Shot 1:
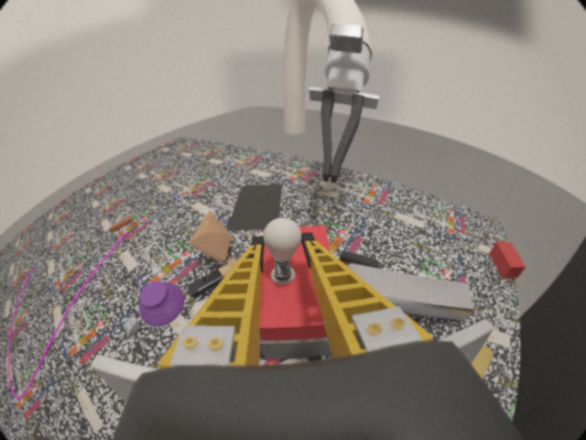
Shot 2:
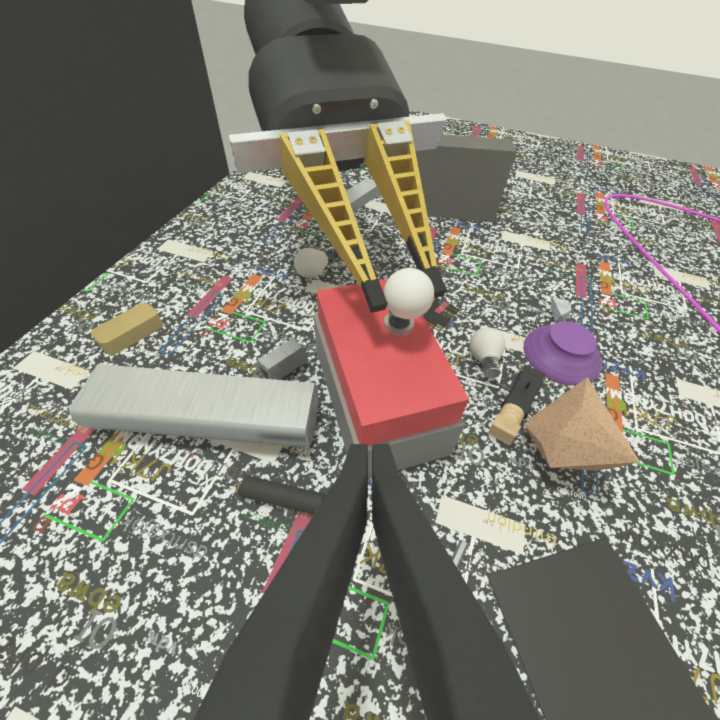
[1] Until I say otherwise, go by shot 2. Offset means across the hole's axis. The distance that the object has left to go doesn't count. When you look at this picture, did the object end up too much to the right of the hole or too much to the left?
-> left
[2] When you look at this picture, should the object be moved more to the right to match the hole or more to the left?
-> right
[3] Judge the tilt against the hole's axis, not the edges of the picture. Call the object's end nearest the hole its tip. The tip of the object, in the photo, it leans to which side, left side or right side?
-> left
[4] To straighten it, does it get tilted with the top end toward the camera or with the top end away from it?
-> Top away
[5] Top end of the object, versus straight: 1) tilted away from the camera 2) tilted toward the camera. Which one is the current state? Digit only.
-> 2
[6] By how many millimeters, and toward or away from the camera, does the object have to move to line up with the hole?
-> 5 mm toward the camera.
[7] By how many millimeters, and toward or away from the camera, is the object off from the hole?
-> 5 mm away from the camera.
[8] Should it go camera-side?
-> Yes.
